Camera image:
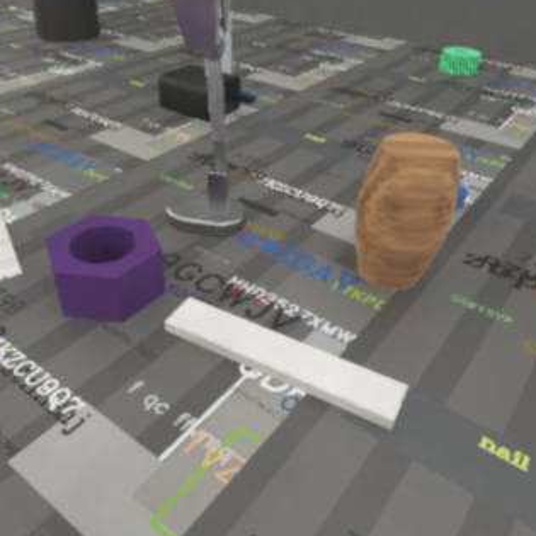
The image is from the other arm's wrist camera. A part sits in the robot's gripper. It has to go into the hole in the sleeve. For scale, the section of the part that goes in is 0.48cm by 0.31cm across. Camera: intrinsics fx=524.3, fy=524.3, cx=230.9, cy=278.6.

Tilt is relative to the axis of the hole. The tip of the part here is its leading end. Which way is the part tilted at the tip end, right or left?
Right

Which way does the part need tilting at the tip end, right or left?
Left

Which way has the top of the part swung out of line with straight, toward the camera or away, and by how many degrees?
Toward the camera, 7°

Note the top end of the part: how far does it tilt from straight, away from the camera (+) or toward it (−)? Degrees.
-7°

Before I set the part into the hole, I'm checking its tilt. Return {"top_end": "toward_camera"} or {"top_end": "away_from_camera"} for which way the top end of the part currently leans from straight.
{"top_end": "toward_camera"}

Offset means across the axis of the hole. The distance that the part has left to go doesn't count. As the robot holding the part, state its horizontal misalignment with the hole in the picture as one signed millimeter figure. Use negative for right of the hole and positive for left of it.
-1.3 mm

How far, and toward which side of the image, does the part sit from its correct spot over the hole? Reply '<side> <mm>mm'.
right 1.3mm
